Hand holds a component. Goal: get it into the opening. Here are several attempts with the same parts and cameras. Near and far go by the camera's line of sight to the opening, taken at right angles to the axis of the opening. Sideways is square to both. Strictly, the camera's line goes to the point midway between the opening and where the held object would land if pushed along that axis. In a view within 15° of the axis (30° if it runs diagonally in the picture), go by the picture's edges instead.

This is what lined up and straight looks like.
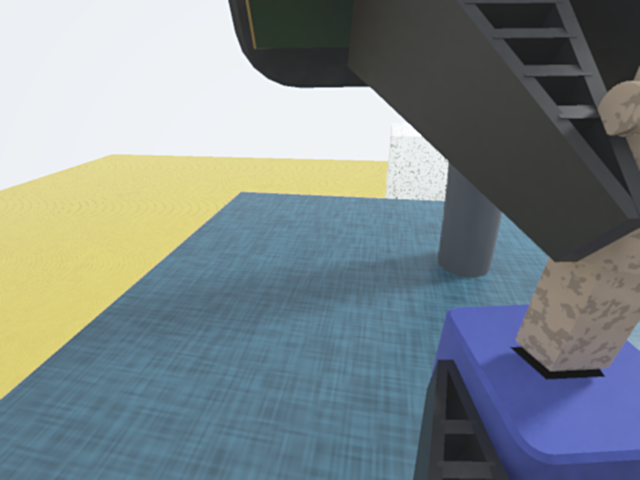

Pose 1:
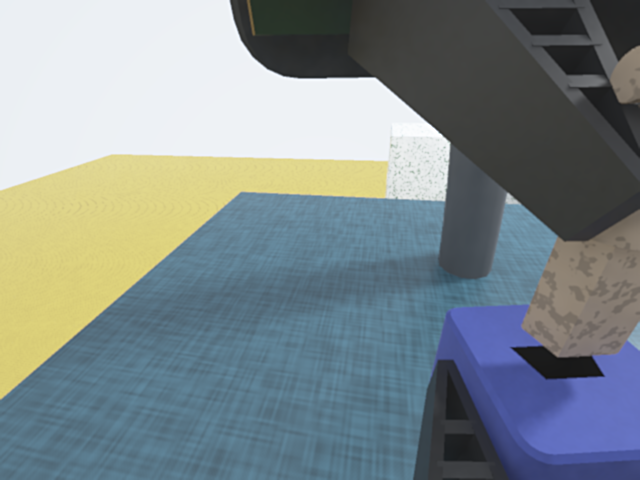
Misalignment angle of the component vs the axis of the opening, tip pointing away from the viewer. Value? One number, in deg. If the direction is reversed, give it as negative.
0.0
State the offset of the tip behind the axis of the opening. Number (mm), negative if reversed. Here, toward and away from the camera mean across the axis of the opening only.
0.0
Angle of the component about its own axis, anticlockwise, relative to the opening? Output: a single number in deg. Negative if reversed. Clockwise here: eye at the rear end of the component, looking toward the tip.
0.0
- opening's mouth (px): (560, 360)

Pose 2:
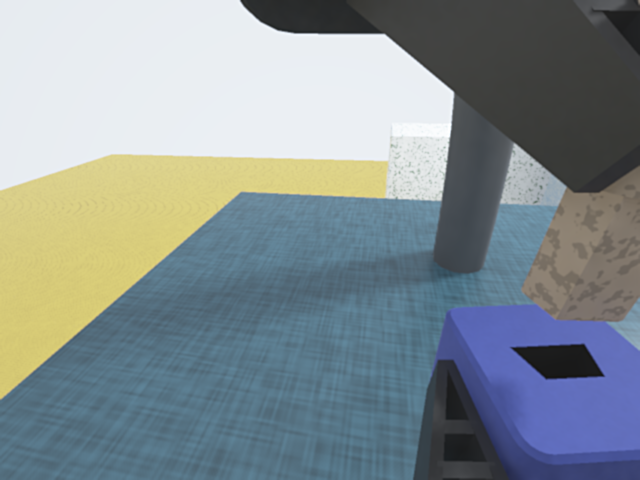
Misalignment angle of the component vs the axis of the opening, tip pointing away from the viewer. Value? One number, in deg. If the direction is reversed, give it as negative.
1.0
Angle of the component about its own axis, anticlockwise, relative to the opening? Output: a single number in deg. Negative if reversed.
-4.8
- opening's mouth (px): (560, 360)

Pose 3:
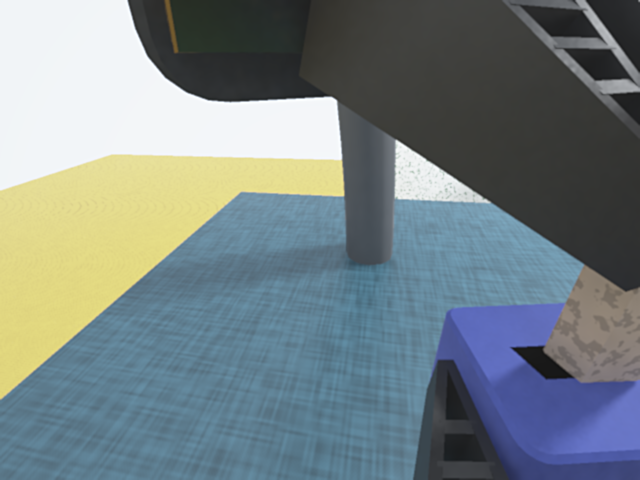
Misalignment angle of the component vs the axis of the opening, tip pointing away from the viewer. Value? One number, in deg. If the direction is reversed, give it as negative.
0.0
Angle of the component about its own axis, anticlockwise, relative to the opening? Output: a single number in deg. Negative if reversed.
-1.1
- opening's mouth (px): (560, 360)

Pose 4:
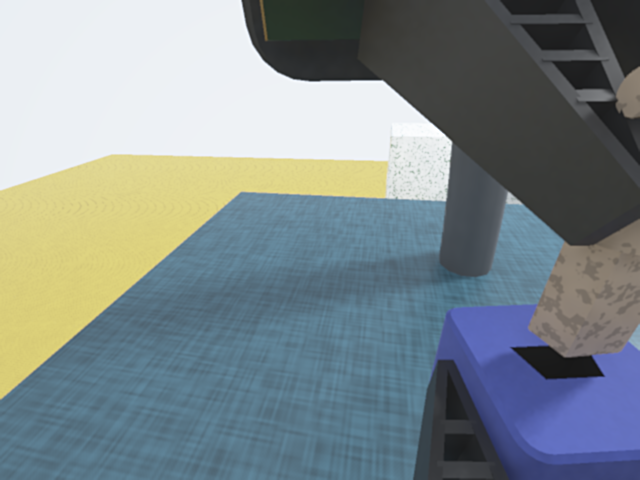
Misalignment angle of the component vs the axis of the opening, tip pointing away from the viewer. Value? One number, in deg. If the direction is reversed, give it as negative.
0.0
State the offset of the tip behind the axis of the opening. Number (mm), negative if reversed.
2.8
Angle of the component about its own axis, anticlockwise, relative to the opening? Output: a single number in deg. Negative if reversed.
2.2
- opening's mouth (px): (560, 360)

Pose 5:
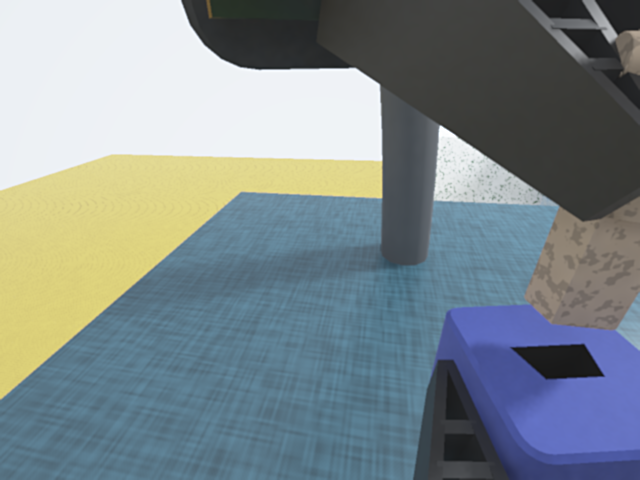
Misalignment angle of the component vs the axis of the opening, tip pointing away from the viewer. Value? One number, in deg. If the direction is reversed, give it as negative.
0.0
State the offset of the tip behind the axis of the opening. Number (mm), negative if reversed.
4.8
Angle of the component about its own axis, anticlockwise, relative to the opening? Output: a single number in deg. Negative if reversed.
-12.6
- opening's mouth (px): (560, 360)

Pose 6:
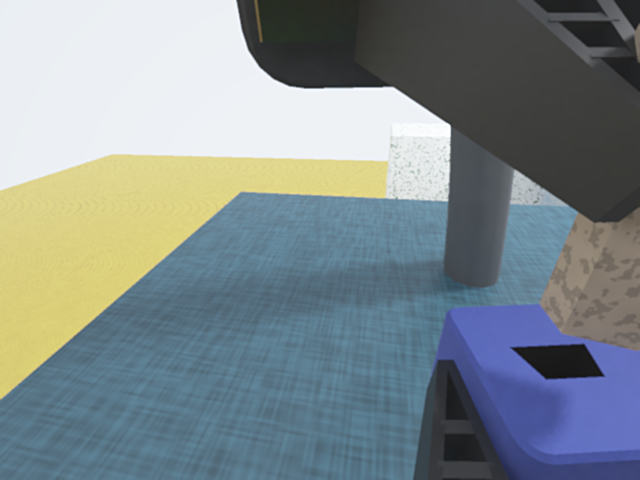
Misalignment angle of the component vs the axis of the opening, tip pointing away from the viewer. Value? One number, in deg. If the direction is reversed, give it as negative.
0.0
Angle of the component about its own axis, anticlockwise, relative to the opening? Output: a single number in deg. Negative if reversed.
-24.9
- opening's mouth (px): (560, 360)

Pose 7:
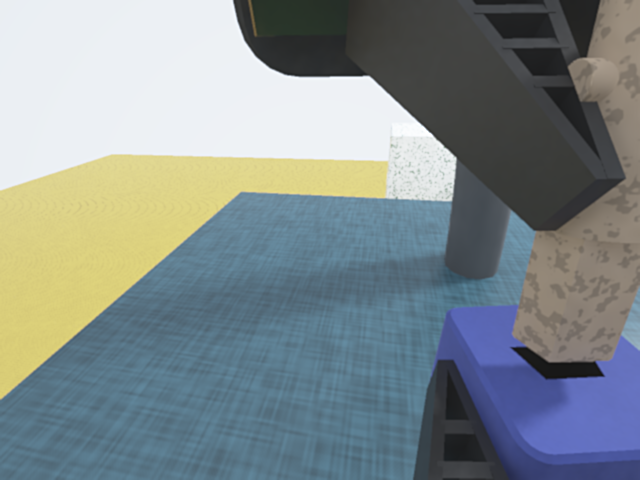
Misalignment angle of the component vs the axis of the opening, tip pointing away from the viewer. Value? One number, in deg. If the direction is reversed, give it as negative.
-6.1
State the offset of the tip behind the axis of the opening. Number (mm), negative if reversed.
-2.0
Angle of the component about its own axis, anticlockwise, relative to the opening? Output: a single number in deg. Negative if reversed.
-1.7
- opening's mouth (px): (560, 360)
